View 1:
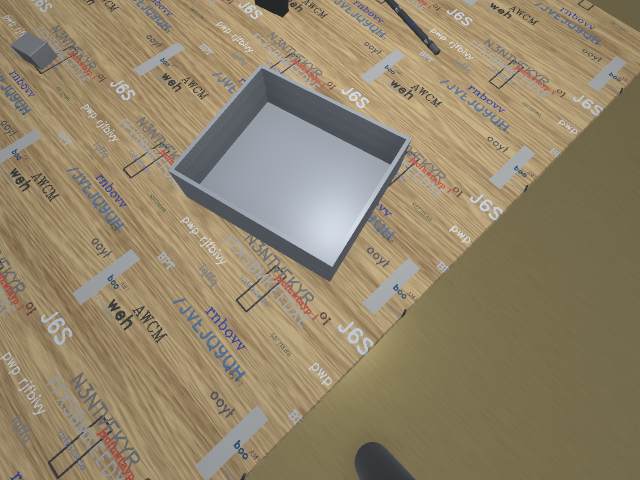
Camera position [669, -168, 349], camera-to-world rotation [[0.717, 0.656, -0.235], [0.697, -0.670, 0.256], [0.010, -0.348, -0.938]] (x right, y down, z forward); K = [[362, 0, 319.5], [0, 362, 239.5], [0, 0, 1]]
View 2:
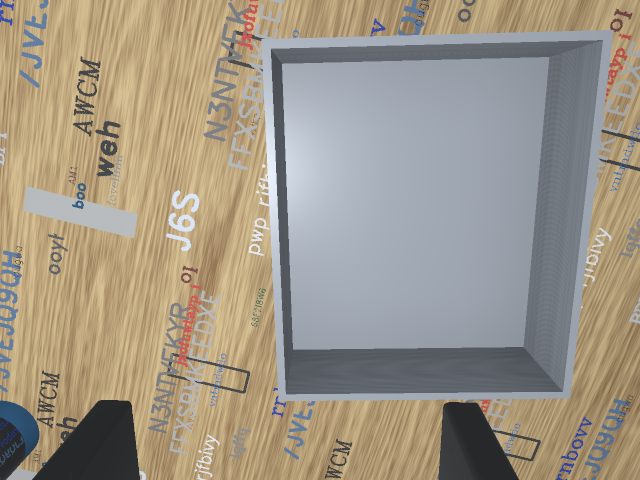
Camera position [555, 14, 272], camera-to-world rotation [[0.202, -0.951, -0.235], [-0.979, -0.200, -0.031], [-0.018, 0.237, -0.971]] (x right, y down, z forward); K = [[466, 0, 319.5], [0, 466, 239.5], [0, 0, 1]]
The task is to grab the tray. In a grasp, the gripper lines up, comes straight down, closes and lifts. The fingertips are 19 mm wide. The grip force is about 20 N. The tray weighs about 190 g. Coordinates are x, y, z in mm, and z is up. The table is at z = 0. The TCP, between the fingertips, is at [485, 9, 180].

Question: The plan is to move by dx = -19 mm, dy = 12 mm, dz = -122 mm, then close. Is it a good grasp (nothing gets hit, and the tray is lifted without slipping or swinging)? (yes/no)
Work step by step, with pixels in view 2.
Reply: Open fingertips: [207, 306] and [347, 306]
Their height above the table: 58 mm
Way in: clear.
Between the pads: nothing. They close 5 mm short of it.
Answer: no
